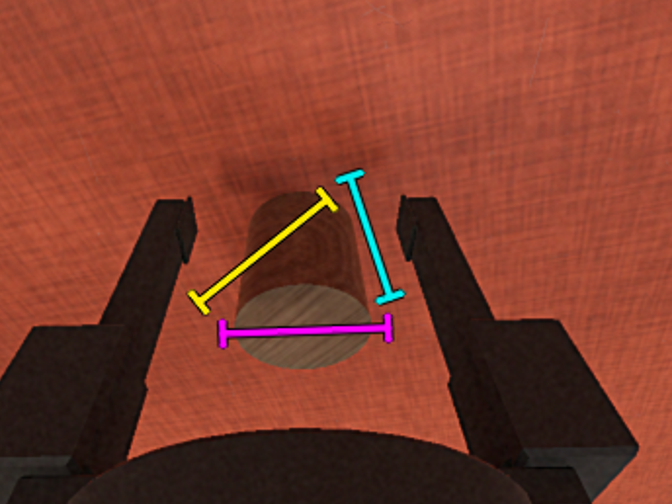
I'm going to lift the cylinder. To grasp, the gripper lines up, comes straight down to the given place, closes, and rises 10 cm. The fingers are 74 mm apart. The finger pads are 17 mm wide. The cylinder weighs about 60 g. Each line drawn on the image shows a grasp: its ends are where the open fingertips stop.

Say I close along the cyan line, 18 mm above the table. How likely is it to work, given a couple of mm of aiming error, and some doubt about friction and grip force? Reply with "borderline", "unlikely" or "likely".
unlikely
